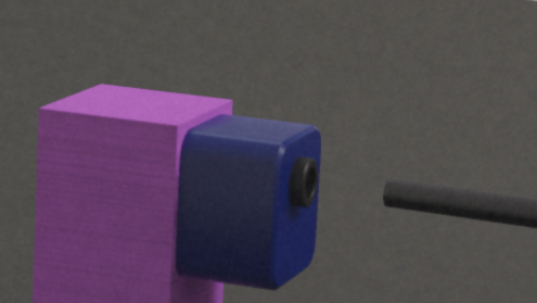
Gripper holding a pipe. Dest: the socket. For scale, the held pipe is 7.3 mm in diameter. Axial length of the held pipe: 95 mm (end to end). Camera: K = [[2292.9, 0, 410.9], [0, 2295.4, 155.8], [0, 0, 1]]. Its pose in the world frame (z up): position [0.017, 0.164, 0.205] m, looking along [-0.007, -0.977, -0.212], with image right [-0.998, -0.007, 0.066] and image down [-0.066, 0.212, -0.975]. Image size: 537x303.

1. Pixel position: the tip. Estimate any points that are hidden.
(388, 192)

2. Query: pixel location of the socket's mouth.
(310, 183)

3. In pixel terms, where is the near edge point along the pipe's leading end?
(383, 191)

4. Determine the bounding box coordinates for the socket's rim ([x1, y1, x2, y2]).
[305, 167, 315, 198]

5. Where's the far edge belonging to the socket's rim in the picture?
(315, 183)

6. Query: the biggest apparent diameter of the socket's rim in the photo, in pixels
31 px

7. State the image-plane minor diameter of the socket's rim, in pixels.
9 px

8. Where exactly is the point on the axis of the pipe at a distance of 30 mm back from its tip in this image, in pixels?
(503, 208)

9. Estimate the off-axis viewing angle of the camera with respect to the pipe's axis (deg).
72 deg

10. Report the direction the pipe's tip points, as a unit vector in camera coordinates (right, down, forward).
[-0.94, -0.13, 0.31]

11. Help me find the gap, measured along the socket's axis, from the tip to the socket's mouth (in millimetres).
19.9 mm

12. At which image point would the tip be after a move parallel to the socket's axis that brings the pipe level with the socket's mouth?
(312, 182)

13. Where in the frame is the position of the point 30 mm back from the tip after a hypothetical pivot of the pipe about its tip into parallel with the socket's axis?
(504, 207)

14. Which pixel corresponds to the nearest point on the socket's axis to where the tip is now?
(386, 193)

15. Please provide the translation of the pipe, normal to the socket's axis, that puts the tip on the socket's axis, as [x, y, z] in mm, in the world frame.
[0.4, 1.4, 0.1]

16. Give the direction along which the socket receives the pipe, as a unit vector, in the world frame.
[0.96, -0.27, 0.00]

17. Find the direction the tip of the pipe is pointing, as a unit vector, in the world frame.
[0.95, -0.32, 0.00]

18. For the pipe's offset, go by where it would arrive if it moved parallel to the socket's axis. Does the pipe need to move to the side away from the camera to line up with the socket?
No

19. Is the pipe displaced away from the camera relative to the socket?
Yes

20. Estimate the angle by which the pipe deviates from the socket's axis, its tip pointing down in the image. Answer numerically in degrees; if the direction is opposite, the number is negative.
-1

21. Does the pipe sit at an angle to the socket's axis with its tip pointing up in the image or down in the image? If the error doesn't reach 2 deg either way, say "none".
none
